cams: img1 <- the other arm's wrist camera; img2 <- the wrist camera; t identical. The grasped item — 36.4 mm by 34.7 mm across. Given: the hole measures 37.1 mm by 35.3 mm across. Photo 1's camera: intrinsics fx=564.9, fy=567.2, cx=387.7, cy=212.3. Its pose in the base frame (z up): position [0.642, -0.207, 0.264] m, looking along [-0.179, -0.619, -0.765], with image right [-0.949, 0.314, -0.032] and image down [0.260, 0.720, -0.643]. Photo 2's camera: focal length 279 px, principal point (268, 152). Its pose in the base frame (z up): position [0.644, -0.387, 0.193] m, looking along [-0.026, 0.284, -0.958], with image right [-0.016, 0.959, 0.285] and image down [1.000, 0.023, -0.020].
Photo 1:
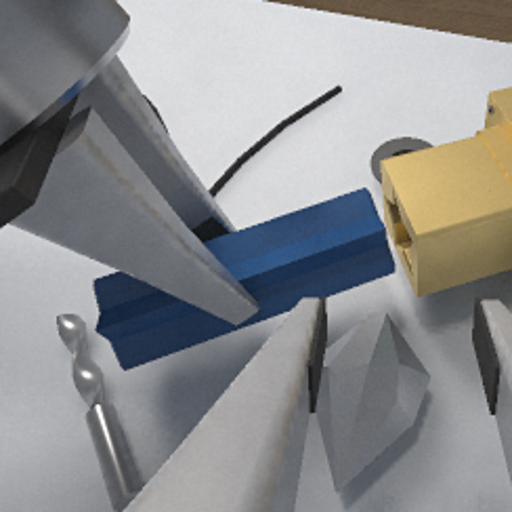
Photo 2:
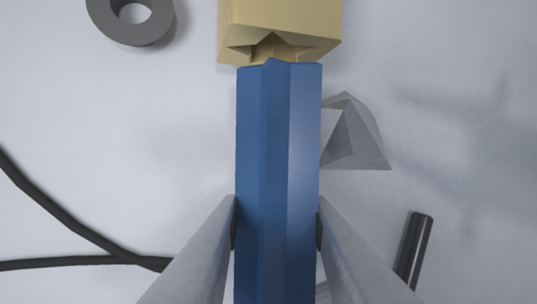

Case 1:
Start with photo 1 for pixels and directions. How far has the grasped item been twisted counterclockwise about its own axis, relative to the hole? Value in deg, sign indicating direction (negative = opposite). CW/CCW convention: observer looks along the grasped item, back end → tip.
16

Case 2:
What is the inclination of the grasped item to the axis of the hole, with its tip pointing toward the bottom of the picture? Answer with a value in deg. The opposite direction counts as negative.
-4

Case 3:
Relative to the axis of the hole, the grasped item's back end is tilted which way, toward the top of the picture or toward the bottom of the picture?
down

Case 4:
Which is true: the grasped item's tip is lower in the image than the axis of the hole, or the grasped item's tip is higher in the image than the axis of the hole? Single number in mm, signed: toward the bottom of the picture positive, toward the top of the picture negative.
-2

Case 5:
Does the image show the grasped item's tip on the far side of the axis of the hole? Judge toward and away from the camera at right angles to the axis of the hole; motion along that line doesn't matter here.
no

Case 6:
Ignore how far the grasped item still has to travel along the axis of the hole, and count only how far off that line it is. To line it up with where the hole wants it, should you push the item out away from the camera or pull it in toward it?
Push out

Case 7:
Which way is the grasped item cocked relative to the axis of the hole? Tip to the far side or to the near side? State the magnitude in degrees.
3° to the near side

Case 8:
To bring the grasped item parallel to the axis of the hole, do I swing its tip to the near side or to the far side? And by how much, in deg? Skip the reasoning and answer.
3° to the far side
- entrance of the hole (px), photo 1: (399, 229)
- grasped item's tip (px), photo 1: (381, 229)
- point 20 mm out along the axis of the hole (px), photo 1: (354, 242)
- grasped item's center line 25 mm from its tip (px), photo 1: (324, 249)
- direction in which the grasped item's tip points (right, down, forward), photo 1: [0.94, -0.33, 0.13]
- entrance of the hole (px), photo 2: (273, 53)
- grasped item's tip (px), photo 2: (281, 67)
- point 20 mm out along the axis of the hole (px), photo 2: (272, 97)
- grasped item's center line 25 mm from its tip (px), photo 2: (279, 125)
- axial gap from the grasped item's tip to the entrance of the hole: 8 mm
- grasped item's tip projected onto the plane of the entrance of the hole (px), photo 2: (281, 48)
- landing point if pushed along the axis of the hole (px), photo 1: (400, 223)
